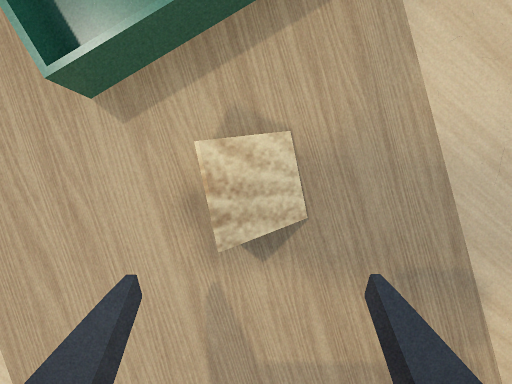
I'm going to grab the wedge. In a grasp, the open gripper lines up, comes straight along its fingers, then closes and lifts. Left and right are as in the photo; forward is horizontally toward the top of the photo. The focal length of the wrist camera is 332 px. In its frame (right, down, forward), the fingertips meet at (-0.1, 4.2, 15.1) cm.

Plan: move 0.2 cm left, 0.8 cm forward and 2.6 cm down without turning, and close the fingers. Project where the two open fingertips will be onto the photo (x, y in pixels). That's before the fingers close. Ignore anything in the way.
(151, 253) and (346, 253)

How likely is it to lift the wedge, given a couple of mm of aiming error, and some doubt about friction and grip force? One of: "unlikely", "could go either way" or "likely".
unlikely

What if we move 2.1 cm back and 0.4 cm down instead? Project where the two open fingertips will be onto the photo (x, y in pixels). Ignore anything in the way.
(143, 325) and (363, 325)

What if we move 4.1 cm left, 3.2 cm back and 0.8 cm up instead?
(41, 362) and (278, 361)

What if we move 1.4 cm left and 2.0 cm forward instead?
(107, 241) and (337, 240)
